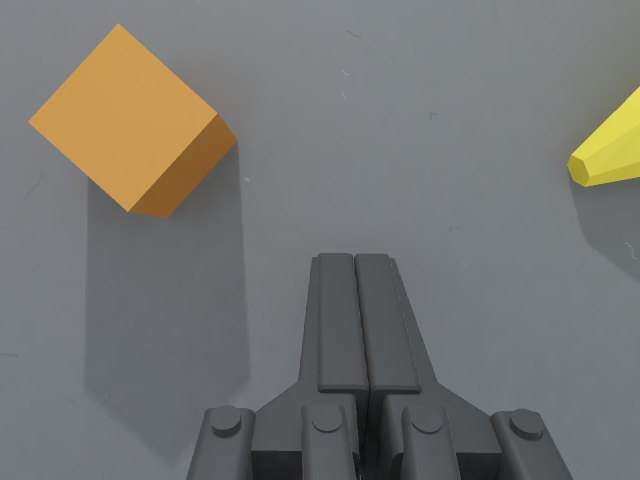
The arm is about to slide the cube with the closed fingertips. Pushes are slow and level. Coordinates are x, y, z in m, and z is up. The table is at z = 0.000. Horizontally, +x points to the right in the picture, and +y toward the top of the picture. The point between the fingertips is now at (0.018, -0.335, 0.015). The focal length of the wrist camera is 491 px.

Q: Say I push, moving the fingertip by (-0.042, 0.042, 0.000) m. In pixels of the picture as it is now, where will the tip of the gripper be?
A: (182, 130)

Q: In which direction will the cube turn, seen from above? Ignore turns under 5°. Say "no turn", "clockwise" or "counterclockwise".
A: counterclockwise
